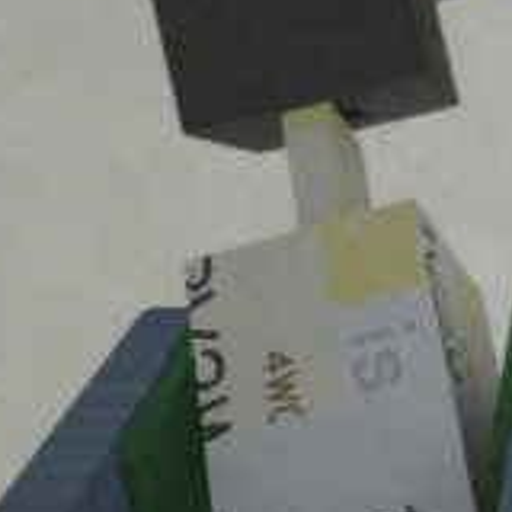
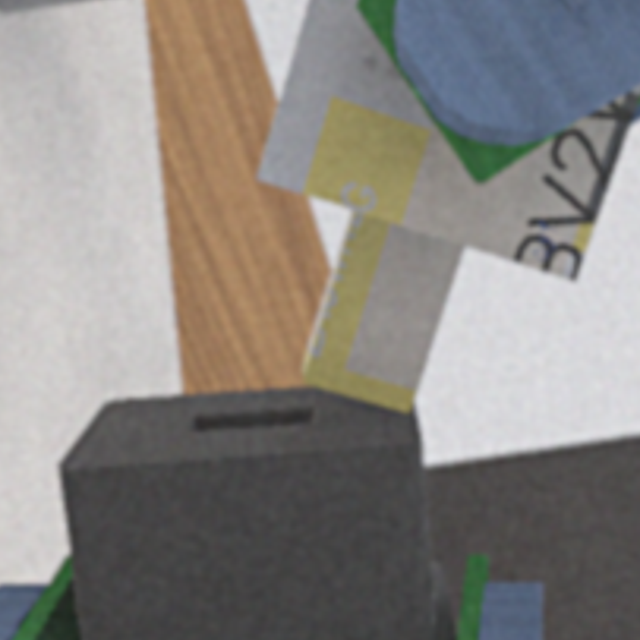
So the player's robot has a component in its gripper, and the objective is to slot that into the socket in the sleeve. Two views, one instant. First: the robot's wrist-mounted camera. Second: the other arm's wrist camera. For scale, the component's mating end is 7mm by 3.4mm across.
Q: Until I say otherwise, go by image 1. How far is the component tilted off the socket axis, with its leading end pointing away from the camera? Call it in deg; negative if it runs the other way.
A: 21

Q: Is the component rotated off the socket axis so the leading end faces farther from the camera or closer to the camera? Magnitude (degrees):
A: 21° farther

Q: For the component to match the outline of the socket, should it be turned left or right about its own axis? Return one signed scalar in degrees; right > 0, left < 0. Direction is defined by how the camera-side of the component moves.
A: 2

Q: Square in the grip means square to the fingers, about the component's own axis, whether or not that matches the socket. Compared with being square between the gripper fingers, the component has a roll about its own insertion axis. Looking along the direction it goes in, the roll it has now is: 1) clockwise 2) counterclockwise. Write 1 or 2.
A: 2

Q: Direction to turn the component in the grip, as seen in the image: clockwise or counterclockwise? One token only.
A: clockwise

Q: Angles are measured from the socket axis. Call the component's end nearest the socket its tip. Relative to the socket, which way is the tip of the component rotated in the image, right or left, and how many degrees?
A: Right, 3 degrees

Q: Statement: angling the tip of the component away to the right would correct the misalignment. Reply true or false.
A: false

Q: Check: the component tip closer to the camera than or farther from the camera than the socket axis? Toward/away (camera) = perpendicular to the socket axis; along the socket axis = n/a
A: Closer

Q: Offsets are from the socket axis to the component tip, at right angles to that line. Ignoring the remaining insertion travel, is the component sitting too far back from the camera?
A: No.
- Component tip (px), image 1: (321, 127)
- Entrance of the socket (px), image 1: (335, 117)
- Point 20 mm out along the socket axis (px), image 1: (396, 376)
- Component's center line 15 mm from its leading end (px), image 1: (355, 325)
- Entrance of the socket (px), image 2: (252, 419)
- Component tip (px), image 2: (355, 391)
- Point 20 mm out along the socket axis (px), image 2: (220, 93)
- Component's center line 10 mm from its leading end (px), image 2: (403, 242)
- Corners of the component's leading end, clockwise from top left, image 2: (301, 369), (406, 399), (410, 413), (301, 382)
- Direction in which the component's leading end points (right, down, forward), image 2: [-0.33, 0.92, 0.21]
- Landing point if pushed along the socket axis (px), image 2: (357, 412)
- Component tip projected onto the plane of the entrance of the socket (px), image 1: (317, 108)

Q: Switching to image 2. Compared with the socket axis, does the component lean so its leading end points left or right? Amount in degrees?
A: 21° left

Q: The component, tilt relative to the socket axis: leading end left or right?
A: Left
